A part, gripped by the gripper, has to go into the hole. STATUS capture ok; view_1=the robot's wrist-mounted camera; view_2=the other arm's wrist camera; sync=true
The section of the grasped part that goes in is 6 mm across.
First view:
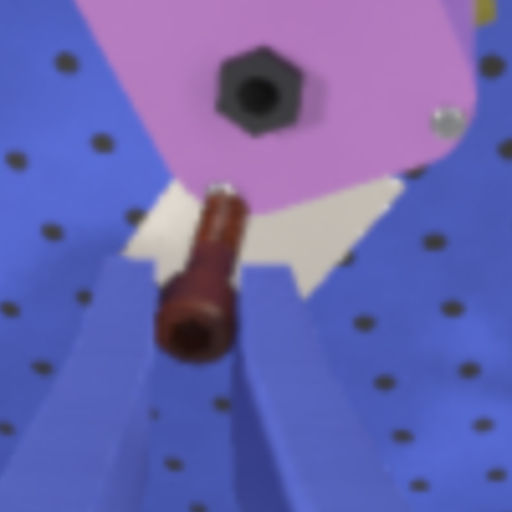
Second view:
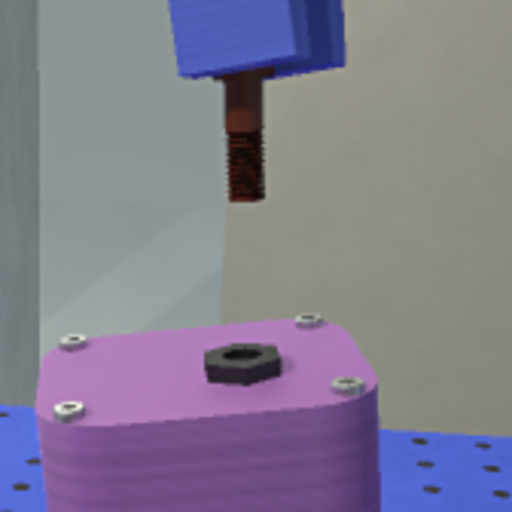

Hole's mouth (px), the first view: (258, 96)
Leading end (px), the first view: (226, 209)
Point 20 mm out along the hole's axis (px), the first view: (234, 172)
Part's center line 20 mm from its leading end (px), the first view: (197, 314)
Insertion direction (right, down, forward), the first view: [0.18, -0.47, 0.86]
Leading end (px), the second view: (246, 199)
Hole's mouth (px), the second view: (241, 354)
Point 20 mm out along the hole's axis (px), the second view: (234, 229)
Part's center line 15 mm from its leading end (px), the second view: (243, 97)
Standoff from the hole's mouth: 25 mm
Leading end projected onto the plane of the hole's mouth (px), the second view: (255, 355)
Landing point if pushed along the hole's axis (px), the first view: (256, 111)
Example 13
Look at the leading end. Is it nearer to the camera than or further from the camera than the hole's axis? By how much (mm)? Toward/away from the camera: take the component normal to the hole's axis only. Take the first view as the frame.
Further, 2 mm
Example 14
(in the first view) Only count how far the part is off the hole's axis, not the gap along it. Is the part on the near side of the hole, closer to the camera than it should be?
No
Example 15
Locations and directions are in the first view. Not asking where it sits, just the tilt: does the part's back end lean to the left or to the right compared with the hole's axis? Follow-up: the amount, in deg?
Right, 1 degree
